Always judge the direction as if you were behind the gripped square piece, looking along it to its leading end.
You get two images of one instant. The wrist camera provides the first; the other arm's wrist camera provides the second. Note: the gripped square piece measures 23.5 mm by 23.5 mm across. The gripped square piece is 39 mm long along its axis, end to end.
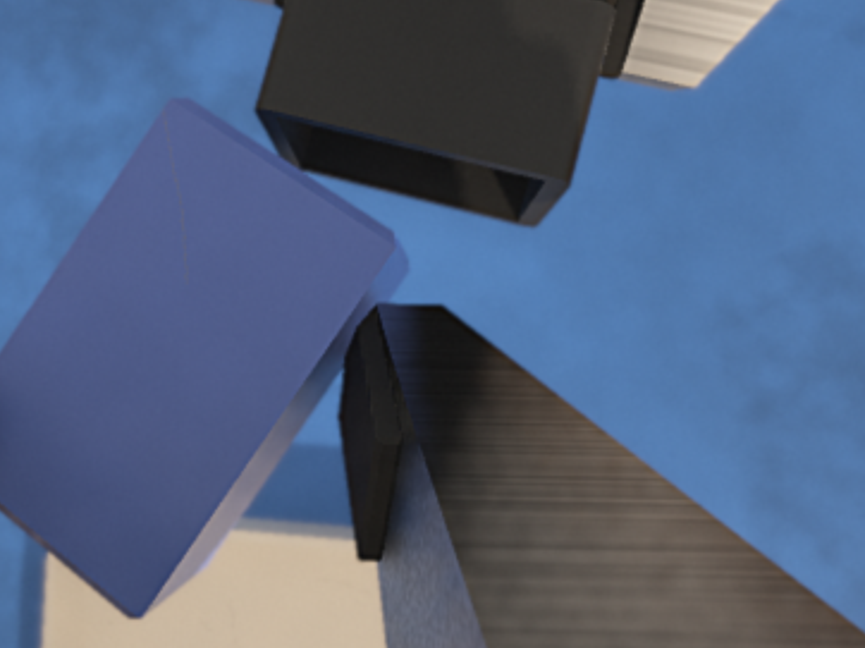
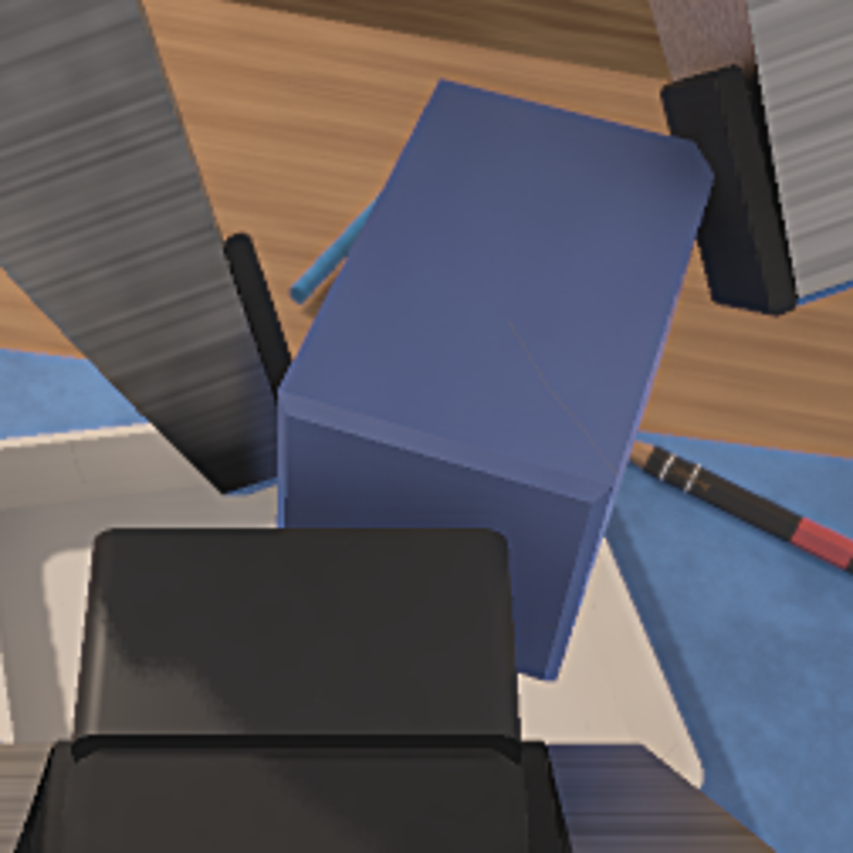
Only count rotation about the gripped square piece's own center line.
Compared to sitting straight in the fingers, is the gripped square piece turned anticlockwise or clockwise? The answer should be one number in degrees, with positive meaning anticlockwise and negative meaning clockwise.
+17
